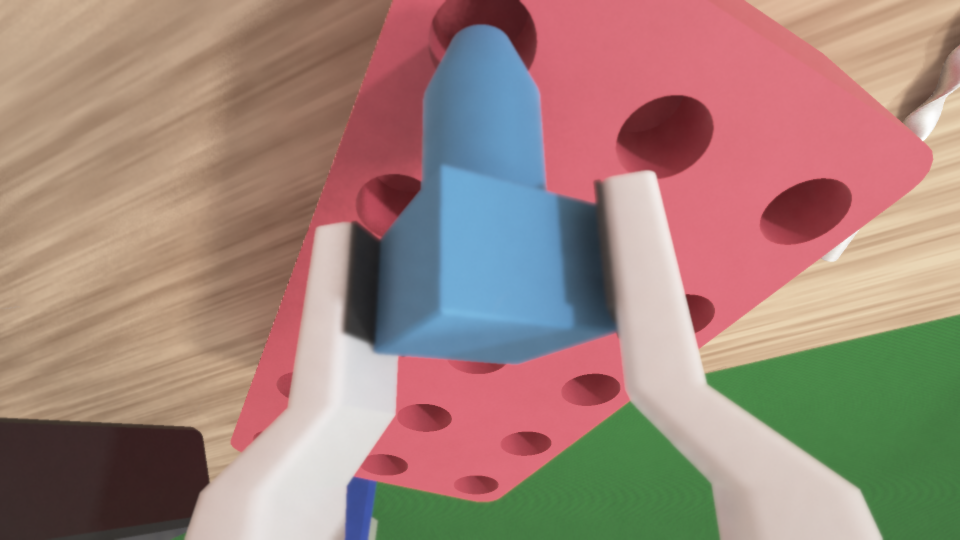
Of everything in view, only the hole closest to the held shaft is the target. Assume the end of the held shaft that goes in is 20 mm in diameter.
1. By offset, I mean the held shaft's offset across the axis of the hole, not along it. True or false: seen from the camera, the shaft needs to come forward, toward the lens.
False

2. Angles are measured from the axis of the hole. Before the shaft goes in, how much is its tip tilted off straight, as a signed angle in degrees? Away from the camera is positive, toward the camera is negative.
-25°
